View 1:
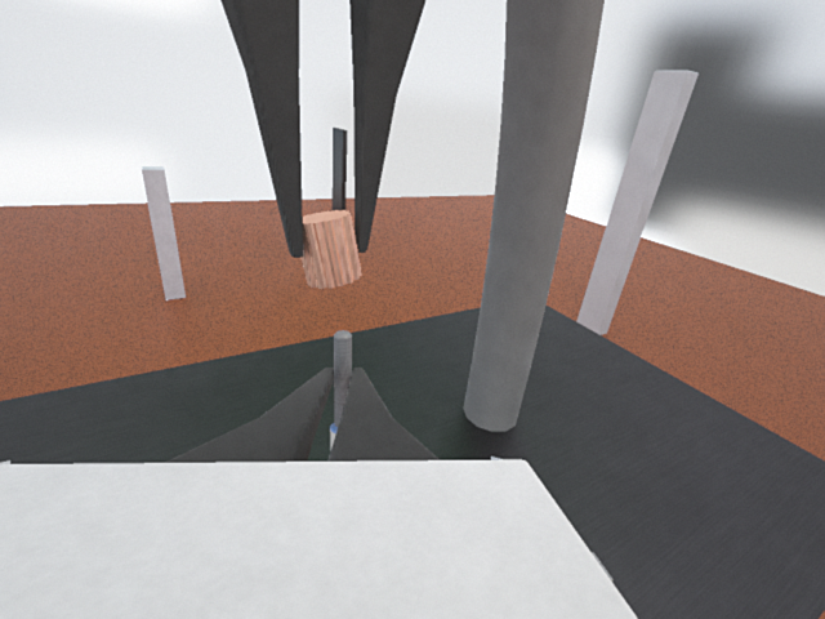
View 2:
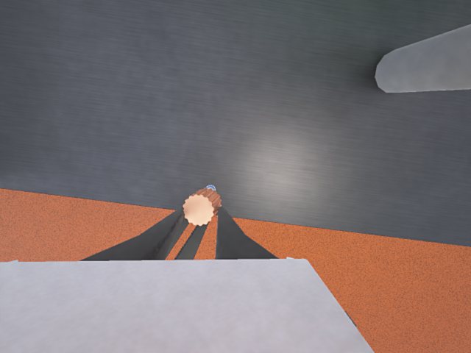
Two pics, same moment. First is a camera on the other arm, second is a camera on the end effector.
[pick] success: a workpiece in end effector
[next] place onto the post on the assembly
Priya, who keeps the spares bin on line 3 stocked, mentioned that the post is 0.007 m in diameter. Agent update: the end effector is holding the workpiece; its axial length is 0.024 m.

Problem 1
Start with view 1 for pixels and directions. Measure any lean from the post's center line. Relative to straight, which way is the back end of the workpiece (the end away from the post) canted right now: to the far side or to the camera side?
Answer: Camera side
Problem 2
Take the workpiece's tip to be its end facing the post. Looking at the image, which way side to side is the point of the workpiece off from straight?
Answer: Right
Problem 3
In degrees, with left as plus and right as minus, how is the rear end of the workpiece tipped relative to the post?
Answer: +10.5°
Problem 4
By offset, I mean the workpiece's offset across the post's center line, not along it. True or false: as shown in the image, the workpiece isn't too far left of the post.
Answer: False
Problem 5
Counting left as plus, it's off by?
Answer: 3 mm
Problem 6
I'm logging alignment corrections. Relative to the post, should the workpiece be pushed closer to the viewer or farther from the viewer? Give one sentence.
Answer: It should be pushed closer to the viewer.
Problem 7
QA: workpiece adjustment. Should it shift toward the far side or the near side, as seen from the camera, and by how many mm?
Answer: Near side, 10 mm
